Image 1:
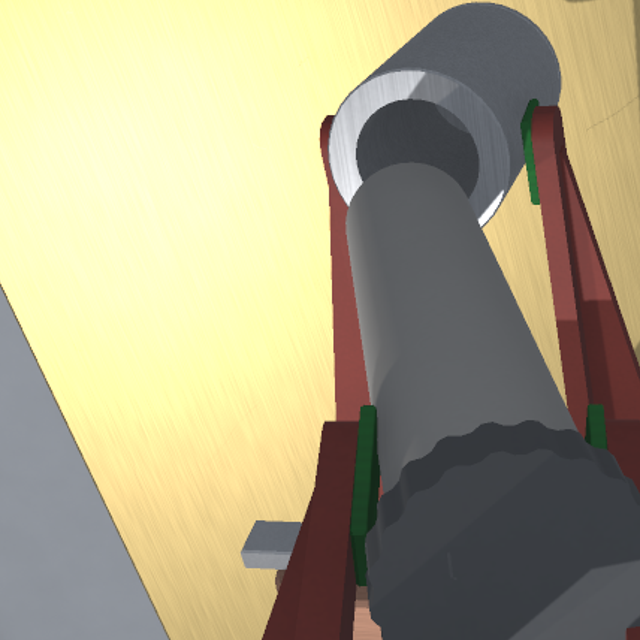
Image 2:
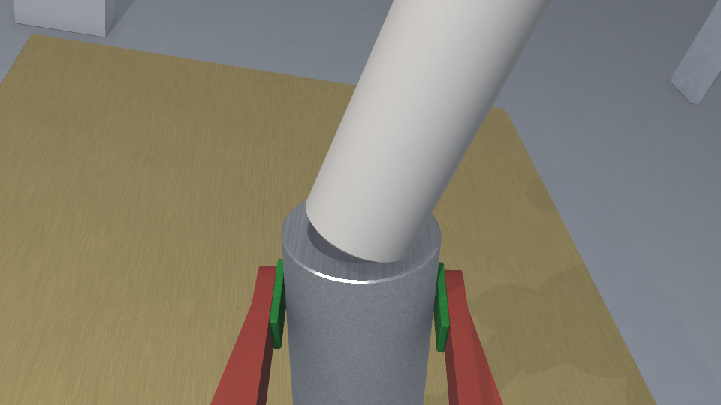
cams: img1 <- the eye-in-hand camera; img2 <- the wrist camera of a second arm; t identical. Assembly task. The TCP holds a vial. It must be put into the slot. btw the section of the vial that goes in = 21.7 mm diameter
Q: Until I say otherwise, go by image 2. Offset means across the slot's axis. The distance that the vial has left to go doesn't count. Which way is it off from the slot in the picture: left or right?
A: Left

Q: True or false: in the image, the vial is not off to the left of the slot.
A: False

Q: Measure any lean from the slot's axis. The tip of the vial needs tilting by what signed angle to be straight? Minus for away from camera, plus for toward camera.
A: -2°

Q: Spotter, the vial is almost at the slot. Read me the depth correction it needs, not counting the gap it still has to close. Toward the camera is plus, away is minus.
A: -8.7 mm

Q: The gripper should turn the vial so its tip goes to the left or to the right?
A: So the tip goes to the right.

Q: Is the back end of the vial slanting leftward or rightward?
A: It slants rightward.
